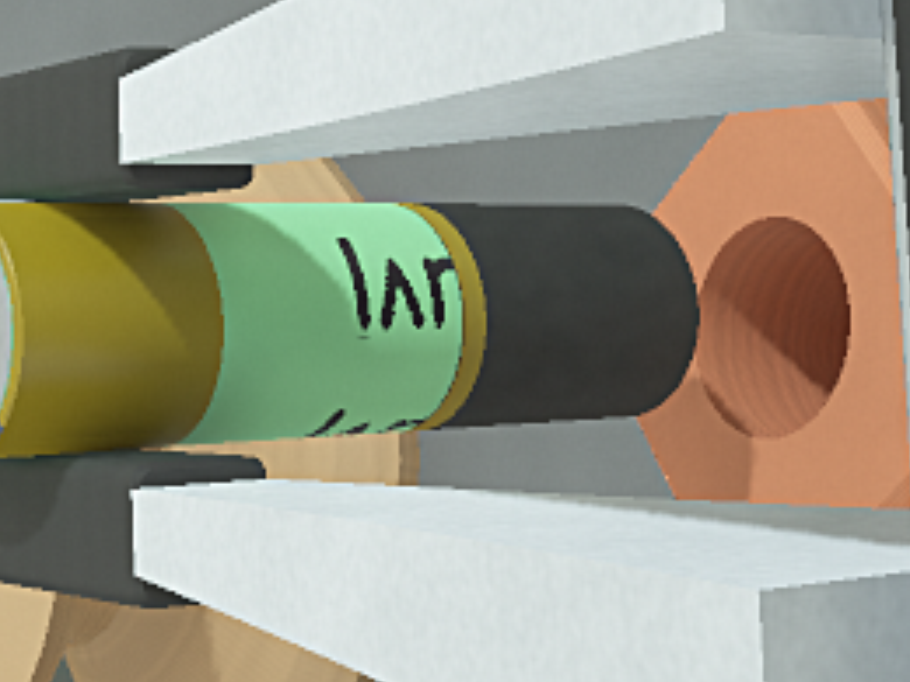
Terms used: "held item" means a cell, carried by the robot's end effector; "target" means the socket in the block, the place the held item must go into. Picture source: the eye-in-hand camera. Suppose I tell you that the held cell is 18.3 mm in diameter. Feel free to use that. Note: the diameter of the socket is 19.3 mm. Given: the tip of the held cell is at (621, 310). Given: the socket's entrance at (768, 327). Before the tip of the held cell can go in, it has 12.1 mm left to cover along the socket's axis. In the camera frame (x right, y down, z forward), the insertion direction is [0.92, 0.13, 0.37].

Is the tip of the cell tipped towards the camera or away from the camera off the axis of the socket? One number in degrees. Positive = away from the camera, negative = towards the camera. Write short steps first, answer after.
If it were straight, the cell would be seen about 52° from end-on
It's seen about 45° from end-on
Its back end leans 52 - 45 = 7° towards the camera, so its tip points away from the camera
Answer: 7

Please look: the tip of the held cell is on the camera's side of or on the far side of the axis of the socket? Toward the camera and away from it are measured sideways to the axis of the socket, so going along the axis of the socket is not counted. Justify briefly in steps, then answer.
Tip at (621, 310), socket at (768, 327)
Gap along the axis ≈ 12.1 mm
Pushed straight in, it lands at (732, 323)
Its miss has a component of 35.9 px away from the camera
Scale that way ≈ 7.9 px/mm
Offset = 35.9 / 7.9 = 4.5 mm
Answer: far side

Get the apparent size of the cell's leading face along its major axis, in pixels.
213

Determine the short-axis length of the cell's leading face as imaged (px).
155

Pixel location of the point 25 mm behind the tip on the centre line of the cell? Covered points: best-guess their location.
(394, 317)

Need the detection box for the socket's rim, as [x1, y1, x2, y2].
[694, 217, 850, 439]

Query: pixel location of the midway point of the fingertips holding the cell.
(21, 328)
